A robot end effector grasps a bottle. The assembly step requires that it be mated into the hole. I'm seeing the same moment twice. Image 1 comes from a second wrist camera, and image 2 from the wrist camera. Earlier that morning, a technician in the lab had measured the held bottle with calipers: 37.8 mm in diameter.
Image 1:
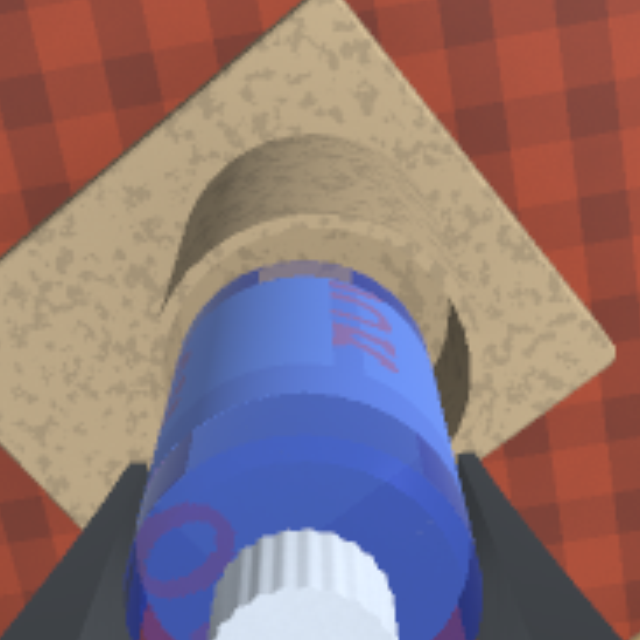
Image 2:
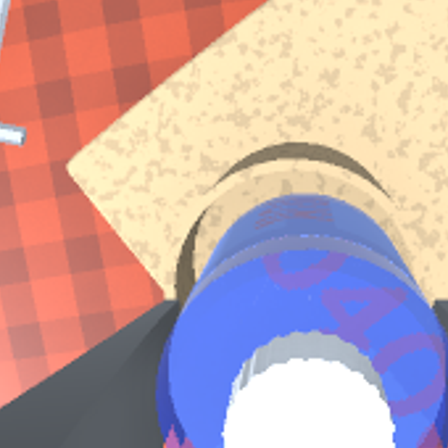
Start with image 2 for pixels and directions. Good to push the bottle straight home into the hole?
Yes. It's lined up and straight, so guide it straight in.
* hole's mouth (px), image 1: [316, 378]
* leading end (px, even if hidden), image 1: [303, 379]
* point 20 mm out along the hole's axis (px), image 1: [319, 429]
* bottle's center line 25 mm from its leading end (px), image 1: [303, 445]
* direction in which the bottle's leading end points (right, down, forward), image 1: [0.01, -0.34, 0.94]
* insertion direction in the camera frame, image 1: [0.00, -0.34, 0.94]
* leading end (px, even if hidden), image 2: [305, 291]
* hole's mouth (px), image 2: [294, 290]
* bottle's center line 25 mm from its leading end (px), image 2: [305, 322]
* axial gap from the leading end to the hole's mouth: 0.3 mm
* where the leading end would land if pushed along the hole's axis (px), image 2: [305, 290]
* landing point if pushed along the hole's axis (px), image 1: [303, 378]
